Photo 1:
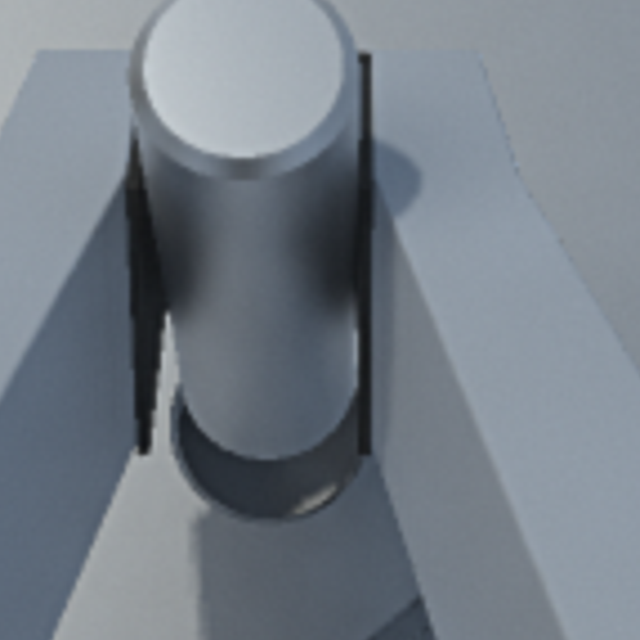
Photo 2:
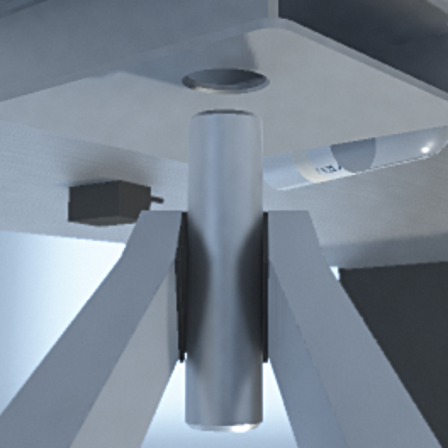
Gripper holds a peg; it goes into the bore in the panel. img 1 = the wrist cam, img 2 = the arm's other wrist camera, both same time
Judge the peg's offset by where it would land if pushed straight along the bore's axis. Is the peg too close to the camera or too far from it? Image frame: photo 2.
Too far
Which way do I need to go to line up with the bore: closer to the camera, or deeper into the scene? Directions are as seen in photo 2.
Closer to the camera.
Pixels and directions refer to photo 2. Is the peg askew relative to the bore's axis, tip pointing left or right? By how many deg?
0.2° left
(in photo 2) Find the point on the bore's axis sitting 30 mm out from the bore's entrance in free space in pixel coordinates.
(224, 225)
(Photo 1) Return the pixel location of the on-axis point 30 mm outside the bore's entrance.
(260, 323)
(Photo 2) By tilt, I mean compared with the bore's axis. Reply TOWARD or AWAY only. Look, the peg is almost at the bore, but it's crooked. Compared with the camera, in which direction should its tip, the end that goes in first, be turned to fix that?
AWAY
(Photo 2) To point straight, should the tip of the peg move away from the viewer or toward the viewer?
away
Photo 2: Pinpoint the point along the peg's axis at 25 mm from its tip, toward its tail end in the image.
(225, 235)
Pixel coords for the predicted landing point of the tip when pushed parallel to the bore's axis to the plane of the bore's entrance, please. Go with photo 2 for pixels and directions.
(226, 85)
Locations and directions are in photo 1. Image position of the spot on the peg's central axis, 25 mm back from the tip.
(260, 273)
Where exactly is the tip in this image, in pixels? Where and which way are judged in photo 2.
(225, 116)
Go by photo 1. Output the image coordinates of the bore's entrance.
(270, 421)
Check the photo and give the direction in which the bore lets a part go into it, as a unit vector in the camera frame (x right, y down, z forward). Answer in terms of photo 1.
[0.00, 0.46, 0.89]
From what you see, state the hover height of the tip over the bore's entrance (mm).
7
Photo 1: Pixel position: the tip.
(268, 376)
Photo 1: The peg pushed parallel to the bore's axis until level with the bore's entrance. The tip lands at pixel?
(270, 397)
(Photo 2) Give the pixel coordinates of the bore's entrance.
(225, 82)
